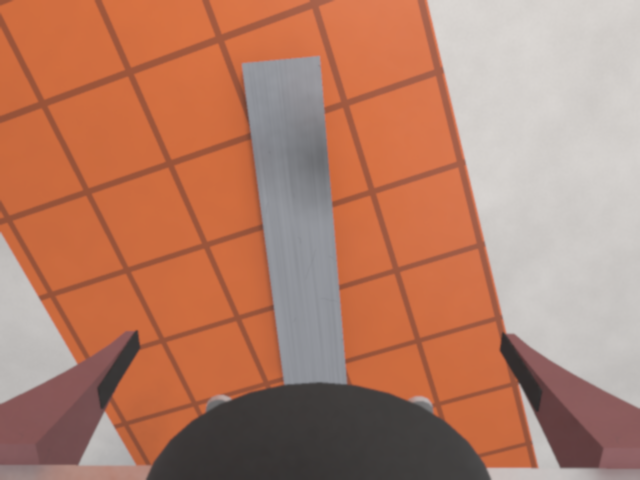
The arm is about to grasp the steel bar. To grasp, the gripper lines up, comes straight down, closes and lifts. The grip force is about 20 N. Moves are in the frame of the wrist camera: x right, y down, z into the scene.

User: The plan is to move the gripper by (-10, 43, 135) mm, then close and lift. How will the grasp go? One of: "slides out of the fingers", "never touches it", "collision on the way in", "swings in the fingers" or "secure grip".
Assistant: swings in the fingers
